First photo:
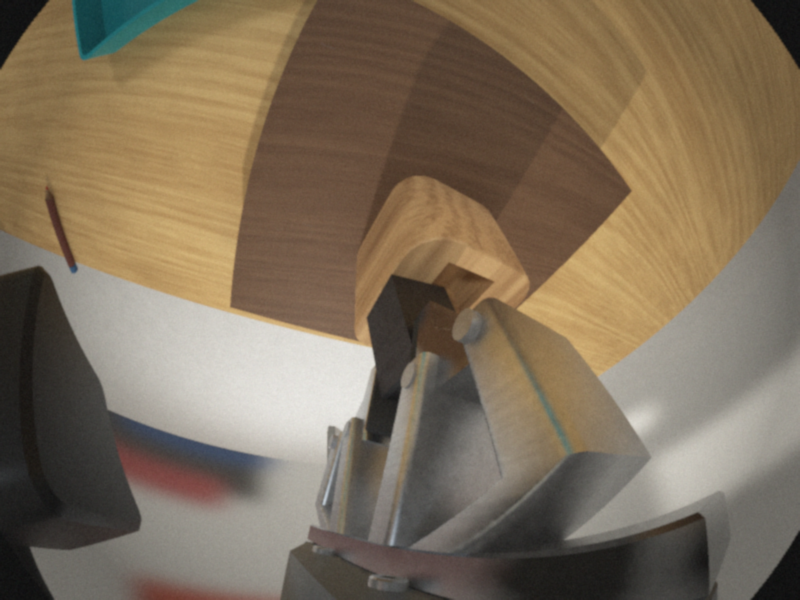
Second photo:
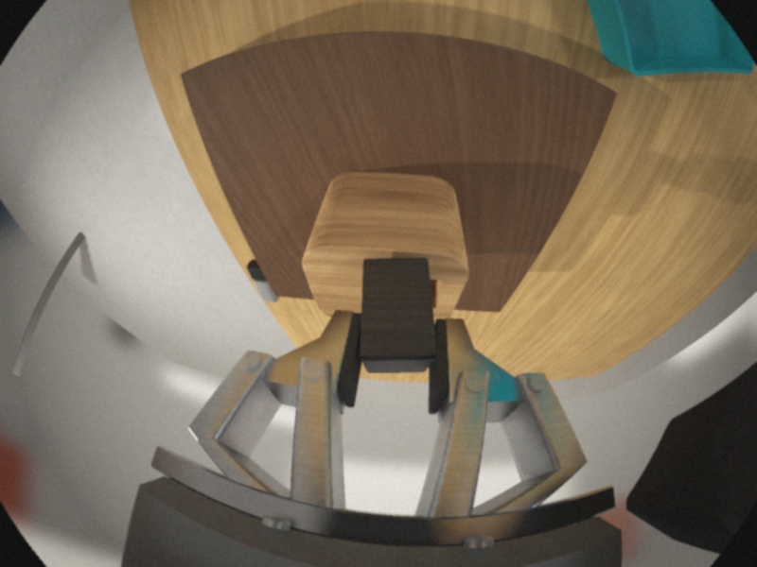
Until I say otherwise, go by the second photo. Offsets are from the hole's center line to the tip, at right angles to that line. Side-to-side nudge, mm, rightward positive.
6.9 mm
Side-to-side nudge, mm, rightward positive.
6.9 mm
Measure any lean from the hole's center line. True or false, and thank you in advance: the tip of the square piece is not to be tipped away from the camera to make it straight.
False
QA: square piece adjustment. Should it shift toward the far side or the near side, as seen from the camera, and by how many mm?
Far side, 15.0 mm
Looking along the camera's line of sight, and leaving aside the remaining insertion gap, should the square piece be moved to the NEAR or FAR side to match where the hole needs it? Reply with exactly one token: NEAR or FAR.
FAR
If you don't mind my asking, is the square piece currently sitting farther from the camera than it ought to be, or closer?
closer
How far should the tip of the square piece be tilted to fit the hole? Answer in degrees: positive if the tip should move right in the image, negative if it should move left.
+4°
